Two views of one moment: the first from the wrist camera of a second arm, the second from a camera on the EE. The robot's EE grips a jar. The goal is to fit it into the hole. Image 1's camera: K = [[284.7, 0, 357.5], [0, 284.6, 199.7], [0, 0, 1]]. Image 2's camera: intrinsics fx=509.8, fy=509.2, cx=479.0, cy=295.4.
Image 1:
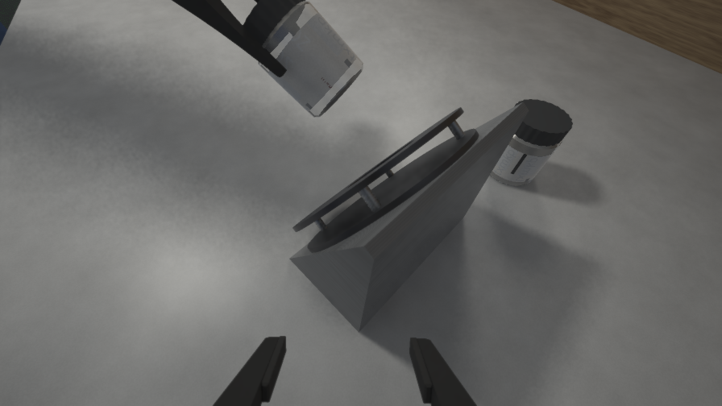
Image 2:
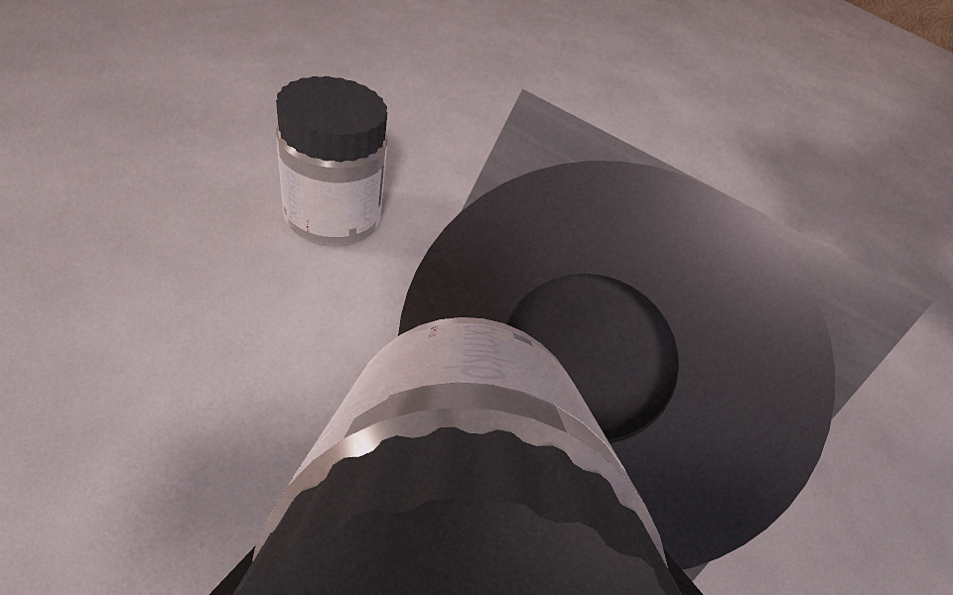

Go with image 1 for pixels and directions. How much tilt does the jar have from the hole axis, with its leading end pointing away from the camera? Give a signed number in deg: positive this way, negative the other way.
18.4

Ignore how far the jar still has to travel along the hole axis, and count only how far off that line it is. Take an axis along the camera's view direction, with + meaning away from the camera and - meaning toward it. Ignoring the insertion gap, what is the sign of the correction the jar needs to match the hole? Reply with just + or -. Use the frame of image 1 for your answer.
-

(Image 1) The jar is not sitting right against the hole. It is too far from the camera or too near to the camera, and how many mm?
Too far from the camera, by 14.4 mm.

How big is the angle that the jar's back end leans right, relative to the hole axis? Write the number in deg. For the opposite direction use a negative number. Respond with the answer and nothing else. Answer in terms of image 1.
-9.3

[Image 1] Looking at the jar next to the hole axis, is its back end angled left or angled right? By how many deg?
left, 9.3°
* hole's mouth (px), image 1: (379, 164)
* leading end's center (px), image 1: (340, 93)
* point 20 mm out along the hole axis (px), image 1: (359, 136)
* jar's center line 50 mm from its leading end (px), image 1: (275, 25)
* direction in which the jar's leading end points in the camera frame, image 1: [0.70, 0.62, 0.36]
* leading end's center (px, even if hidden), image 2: (464, 428)
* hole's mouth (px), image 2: (584, 360)
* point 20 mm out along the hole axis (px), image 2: (572, 383)
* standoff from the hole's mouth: 49.8 mm
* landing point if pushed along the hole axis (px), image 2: (528, 359)
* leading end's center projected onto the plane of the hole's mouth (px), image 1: (386, 159)

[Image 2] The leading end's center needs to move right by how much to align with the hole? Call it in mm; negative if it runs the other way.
15.4

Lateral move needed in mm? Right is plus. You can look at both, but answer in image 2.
15.4 mm
